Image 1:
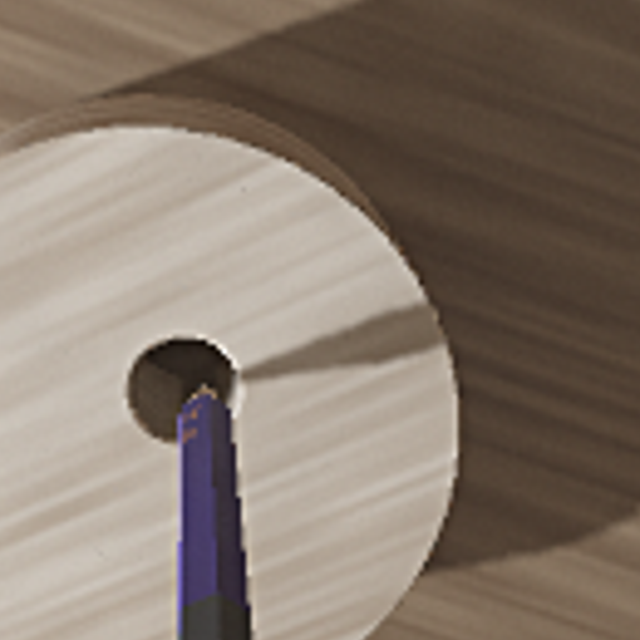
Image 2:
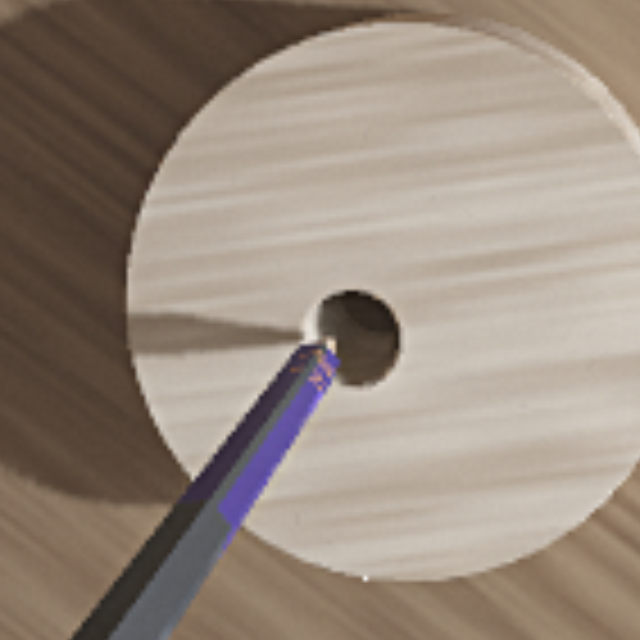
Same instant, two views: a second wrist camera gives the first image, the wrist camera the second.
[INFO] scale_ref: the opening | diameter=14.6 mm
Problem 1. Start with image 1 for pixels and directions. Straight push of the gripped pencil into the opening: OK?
Yes. It's lined up and straight, so push it straight in.
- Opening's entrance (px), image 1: (184, 390)
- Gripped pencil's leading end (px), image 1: (204, 387)
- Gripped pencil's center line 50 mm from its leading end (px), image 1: (210, 534)
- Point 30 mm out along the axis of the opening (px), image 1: (184, 470)
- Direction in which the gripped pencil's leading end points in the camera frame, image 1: [0.05, -0.31, 0.95]
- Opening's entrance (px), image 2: (351, 339)
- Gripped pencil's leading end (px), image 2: (333, 338)
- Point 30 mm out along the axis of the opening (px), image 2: (309, 402)
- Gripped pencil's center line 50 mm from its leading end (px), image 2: (250, 456)
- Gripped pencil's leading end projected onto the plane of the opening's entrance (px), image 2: (333, 338)
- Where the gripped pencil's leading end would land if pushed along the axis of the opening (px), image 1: (204, 386)
